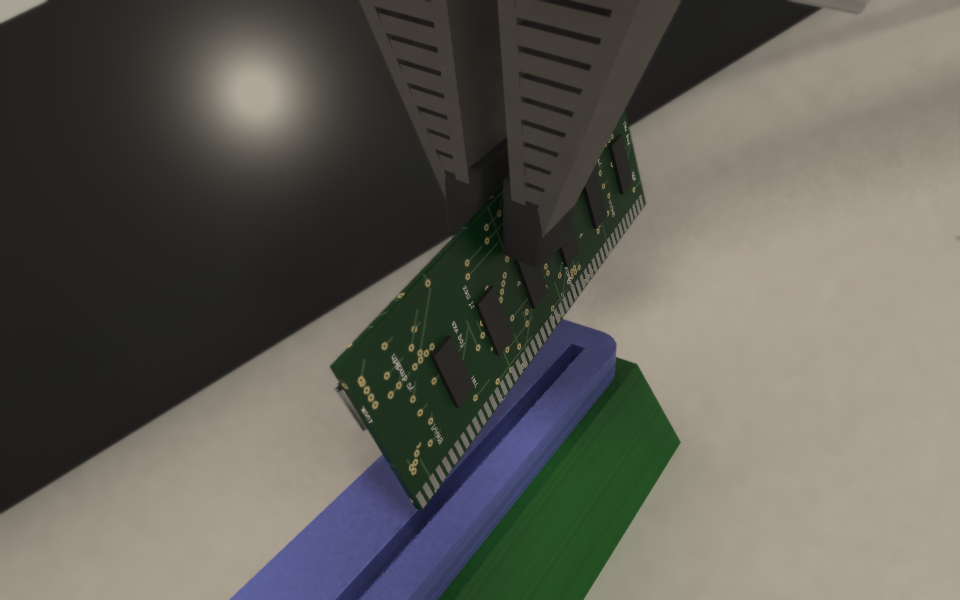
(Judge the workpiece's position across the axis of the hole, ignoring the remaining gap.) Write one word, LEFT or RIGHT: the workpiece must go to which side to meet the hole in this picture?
LEFT

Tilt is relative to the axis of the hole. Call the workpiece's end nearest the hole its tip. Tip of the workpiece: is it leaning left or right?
Right.

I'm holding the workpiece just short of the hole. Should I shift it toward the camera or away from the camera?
I should shift it toward the camera.

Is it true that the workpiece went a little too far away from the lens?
Yes

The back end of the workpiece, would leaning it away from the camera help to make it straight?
Yes

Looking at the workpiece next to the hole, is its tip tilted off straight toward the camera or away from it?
Its tip is tilted off away from the camera.

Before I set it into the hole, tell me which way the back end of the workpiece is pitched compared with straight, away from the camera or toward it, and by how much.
Toward the camera by 3°
